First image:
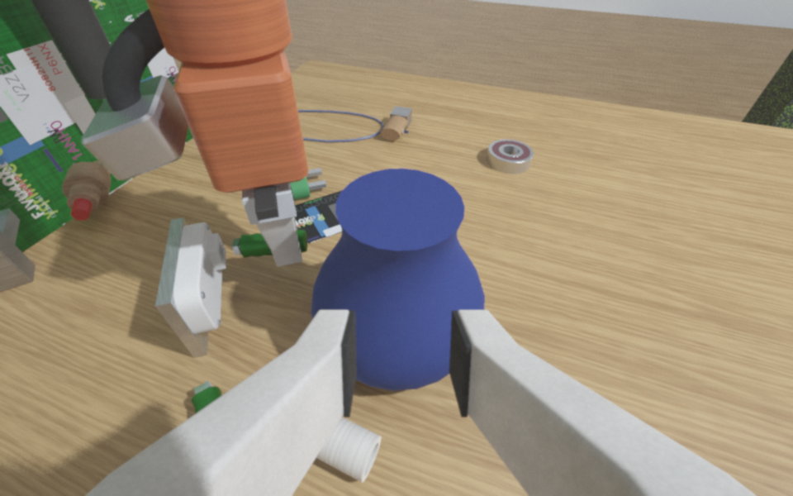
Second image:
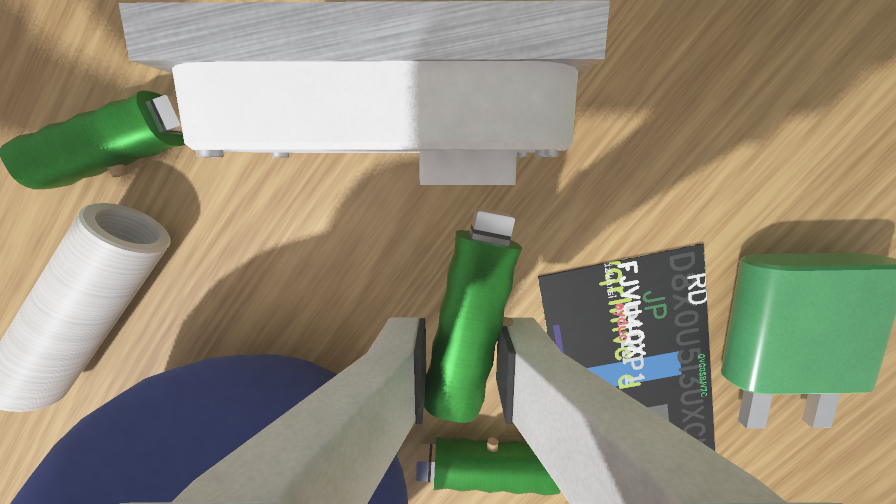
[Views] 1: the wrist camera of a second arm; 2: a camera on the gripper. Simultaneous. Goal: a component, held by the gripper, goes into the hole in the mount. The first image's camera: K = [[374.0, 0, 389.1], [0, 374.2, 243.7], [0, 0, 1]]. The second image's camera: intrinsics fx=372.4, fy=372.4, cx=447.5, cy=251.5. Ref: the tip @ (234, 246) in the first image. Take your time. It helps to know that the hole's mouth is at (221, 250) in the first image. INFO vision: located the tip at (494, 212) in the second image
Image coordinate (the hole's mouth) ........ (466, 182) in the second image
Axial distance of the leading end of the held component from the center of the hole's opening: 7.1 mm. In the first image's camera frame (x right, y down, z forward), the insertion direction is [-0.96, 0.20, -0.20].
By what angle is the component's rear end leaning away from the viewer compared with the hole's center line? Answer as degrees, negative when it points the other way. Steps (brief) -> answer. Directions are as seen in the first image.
If it were straight, the component would be seen about 79° from end-on
It's seen about 70° from end-on
Its rear end leans 79 - 70 = 9° toward the viewer, so its tip points away from the viewer
So: -9
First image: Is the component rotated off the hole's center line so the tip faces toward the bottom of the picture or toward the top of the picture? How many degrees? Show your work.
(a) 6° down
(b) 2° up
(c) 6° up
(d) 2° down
Tip at (234, 246)
30 mm back along its center line: (277, 243)
If it were straight, that would be at (277, 238)
The difference has a component of 4.6 px toward the bottom of the picture
At about 1.4 px/mm, that's 4.6 / 1.4 = 3.3 mm
Its rear end leans asin(3.3 / 30) = 6° that way, so its tip points toward the top of the picture
So: c
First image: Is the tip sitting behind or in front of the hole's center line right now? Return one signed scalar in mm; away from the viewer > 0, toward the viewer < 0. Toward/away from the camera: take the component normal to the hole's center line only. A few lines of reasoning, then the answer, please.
The first image: tip at (234, 246), hole at (221, 250)
The second image: tip at (494, 212), hole at (466, 182)
Let g be the gap along the axis, d the offset away from the first image's camera, and s the offset downward in the first image
s ≈ -1.0 mm
In the first image it looks 8.7 mm out along the axis: 0.98 g + 0.22 d = 8.7
In the second image it looks 6.5 mm across the axis (right is positive): 0.72 d - 0.7 s = 6.5
Solving: g = 7.1 mm, d = 8.1 mm
So: 8.1
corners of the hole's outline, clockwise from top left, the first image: (219, 241), (223, 250), (223, 259), (219, 250)
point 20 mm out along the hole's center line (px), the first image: (252, 244)
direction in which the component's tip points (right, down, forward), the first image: [-1.00, 0.08, -0.04]
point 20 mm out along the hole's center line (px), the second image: (465, 272)
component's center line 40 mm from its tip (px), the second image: (458, 368)
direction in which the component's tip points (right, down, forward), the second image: [0.20, -0.96, -0.21]
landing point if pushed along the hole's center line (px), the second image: (495, 180)
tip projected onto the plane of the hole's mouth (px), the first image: (224, 248)
